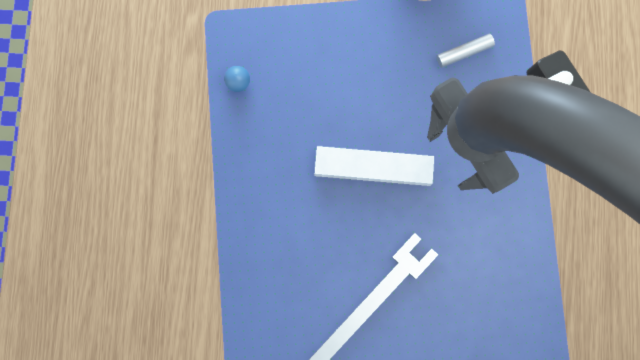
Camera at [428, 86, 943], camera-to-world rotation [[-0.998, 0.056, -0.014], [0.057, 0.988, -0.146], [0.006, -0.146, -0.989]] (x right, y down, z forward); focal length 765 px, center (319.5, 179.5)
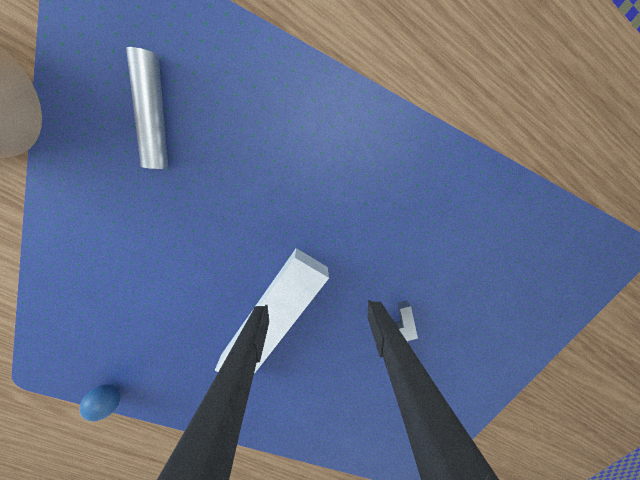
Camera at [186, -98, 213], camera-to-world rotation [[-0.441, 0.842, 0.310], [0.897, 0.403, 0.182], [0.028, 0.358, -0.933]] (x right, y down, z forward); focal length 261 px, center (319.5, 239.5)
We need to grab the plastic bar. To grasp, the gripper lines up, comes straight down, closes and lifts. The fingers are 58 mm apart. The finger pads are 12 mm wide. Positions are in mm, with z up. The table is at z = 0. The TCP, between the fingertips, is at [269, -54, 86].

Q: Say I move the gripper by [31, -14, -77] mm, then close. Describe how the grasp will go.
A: A finger hits the plastic bar on the way in.
